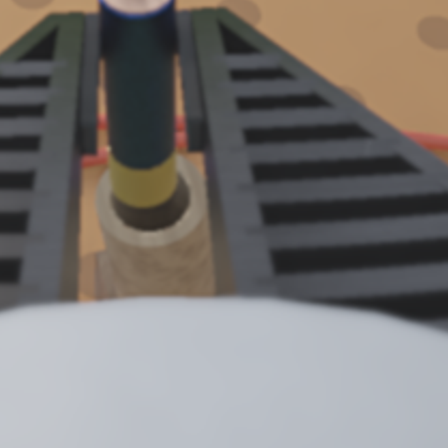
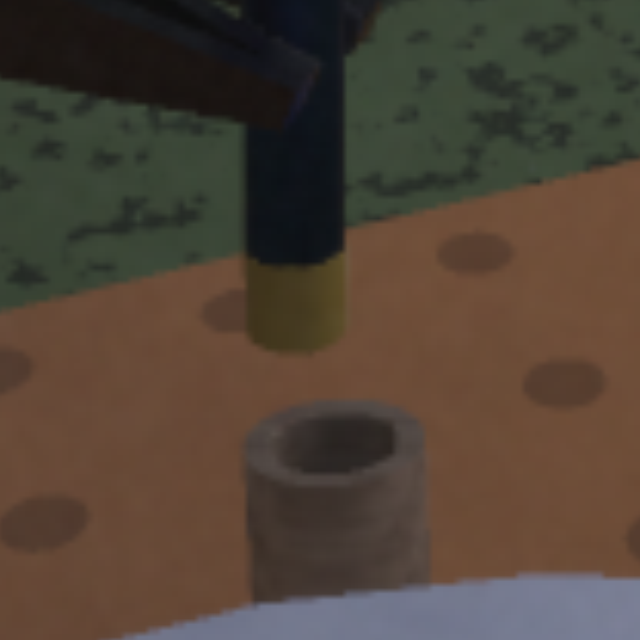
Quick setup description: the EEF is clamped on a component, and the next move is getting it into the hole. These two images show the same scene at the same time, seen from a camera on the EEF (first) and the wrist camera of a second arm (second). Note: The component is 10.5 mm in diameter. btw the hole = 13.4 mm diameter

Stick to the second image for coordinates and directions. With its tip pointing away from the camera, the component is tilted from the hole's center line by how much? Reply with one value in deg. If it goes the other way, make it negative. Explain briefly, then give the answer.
Tip at (296, 330)
30 mm back along its center line: (293, 66)
If it were straight, that would be at (282, 57)
The difference has a component of 9.0 px towards the camera
At about 3.31 px/mm, that's 9.0 / 3.31 = 2.7 mm
Its rear end leans asin(2.7 / 30) = 5° that way, so its tip points away from the camera
Answer: 5

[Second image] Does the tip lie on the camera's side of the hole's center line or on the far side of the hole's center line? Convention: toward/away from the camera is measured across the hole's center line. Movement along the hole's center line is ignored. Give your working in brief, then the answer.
The second image: tip at (296, 330), hole at (334, 441)
The first image: tip at (143, 181), hole at (151, 197)
Let g be the gap along the axis, d the offset away from the second image's camera, and s the offset to the right in the second image
s ≈ -3.4 mm
In the second image it looks 11.3 mm out along the axis: 0.89 g + 0.46 d = 11.3
In the first image it looks -0.8 mm across the axis (right is positive): -0.96 d - 0.3 s = -0.8
Solving: g = 11.7 mm, d = 1.9 mm
Answer: far side

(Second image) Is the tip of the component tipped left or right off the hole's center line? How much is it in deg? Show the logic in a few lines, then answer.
Tip at (296, 330)
30 mm back along its center line: (293, 66)
If it were straight, that would be at (282, 57)
The difference has a component of 10.2 px right
At about 9.9 px/mm, that's 10.2 / 9.9 = 1.0 mm
Its rear end leans asin(1.0 / 30) = 2° that way, so its tip points left
Answer: 2 degrees left
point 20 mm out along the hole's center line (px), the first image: (140, 132)
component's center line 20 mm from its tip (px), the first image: (140, 102)
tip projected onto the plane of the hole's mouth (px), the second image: (301, 435)
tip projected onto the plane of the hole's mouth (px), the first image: (149, 217)
